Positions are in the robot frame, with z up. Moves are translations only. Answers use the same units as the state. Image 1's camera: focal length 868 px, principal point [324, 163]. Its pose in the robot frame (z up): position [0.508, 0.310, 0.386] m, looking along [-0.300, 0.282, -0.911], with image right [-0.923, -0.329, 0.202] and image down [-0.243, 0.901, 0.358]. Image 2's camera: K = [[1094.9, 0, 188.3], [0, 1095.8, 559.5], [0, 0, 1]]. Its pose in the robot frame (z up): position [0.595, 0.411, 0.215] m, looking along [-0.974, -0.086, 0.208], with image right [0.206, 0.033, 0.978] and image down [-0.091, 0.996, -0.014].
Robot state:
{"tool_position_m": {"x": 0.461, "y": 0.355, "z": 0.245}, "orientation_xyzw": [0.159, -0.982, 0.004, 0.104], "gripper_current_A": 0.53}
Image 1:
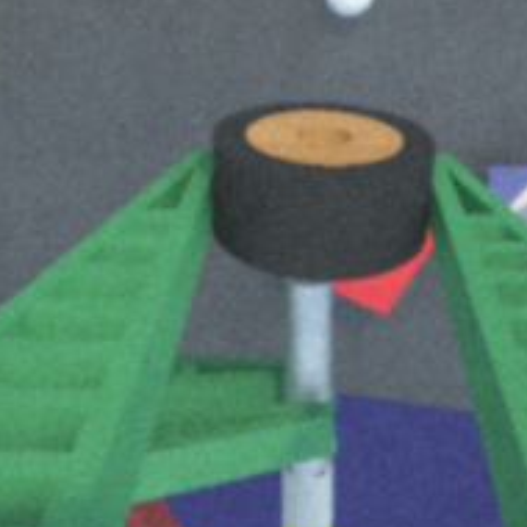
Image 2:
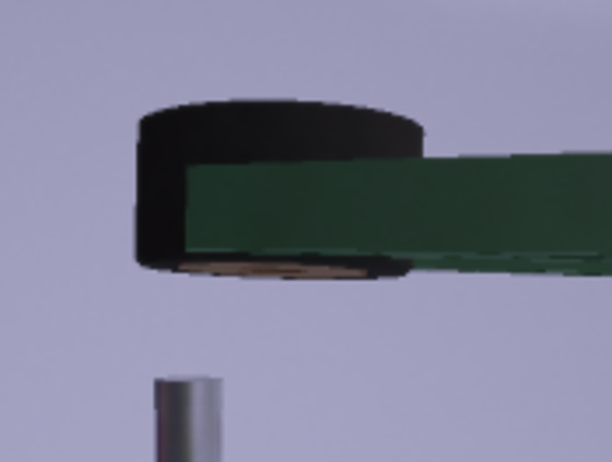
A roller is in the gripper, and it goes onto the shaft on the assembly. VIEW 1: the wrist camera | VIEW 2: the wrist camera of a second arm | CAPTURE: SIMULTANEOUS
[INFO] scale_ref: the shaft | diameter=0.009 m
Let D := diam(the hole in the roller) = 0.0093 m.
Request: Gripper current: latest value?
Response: 0.53 A

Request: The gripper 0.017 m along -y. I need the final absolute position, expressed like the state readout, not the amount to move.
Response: {"x": 0.461, "y": 0.338, "z": 0.245}
